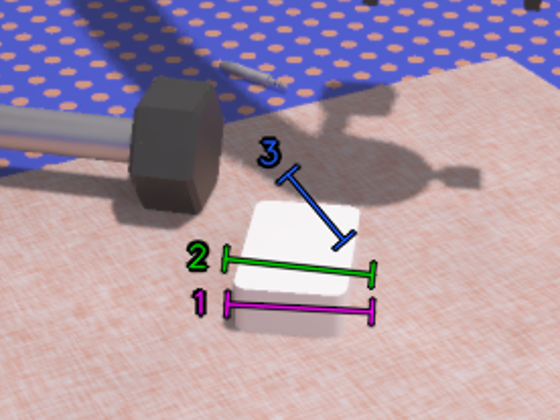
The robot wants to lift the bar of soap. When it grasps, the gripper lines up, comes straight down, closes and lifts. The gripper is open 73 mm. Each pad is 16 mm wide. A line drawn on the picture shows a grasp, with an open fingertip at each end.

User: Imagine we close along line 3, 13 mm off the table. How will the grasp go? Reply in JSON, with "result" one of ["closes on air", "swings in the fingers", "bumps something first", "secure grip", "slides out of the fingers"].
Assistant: {"result": "bumps something first"}
